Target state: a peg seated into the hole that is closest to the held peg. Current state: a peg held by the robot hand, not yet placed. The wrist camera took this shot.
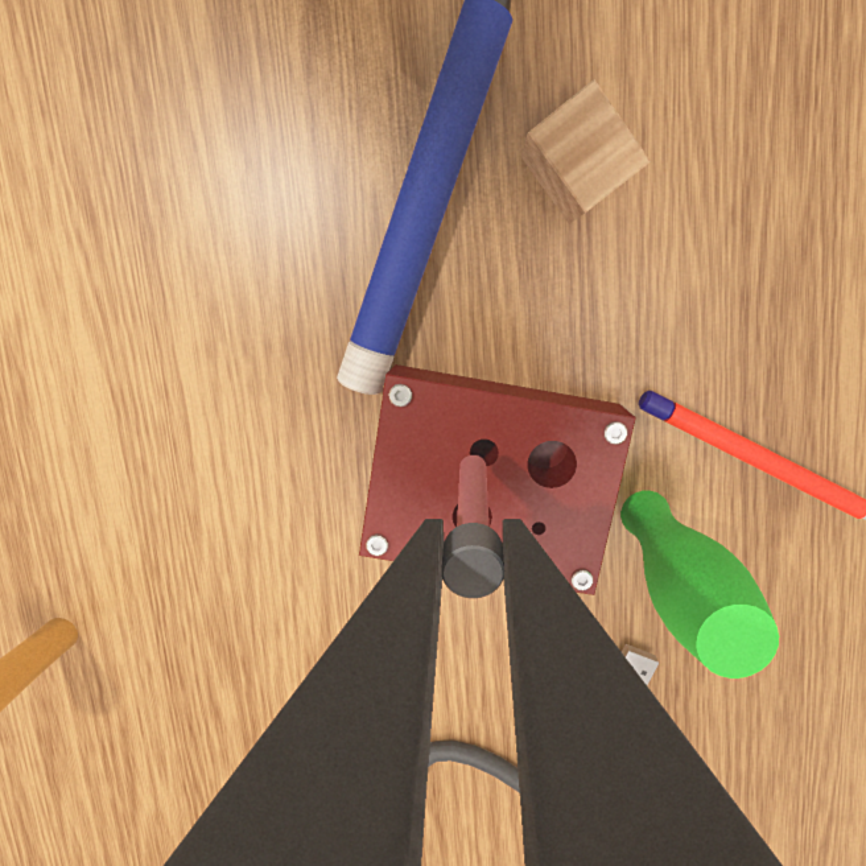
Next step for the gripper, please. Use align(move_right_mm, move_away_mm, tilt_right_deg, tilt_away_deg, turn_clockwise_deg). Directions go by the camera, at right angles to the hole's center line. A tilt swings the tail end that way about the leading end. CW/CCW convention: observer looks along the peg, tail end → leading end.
align(3.2, 1.8, -1, -9, 0)
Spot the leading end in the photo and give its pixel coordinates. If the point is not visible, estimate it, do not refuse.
(473, 466)
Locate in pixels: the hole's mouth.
(484, 452)
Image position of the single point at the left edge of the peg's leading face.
(461, 466)
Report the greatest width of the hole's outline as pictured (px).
29 px
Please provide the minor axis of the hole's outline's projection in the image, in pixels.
28 px
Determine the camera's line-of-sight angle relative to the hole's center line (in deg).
17.1°
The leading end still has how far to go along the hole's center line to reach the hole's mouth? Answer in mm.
18 mm
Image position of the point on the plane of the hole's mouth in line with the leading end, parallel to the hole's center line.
(473, 447)
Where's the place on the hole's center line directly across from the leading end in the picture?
(484, 472)
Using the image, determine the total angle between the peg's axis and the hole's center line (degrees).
8.7°
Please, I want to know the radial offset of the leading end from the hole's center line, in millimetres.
4 mm
